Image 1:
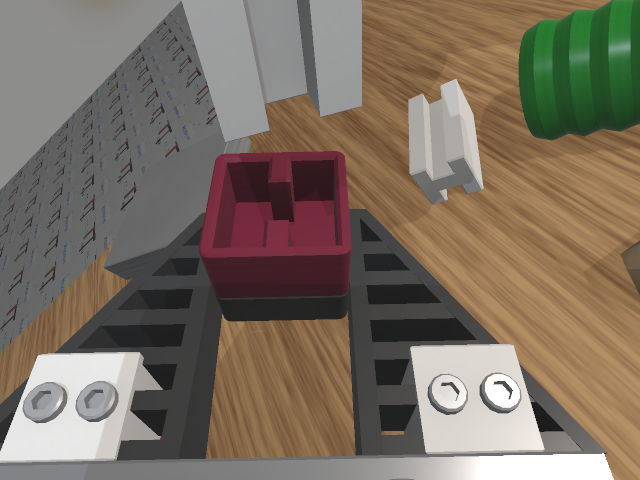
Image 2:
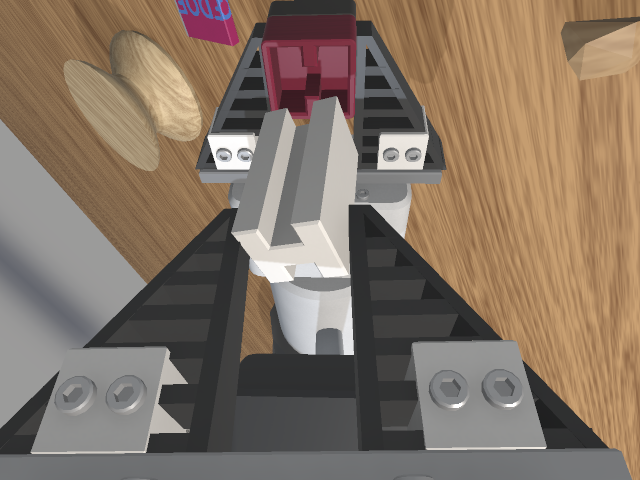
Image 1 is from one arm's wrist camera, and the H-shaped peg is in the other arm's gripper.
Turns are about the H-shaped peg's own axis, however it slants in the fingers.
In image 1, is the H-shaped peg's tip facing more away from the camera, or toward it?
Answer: Away

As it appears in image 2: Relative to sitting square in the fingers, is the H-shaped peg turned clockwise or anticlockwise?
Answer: Anticlockwise

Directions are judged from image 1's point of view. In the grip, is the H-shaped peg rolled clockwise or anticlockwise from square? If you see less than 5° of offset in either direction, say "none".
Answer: Anticlockwise
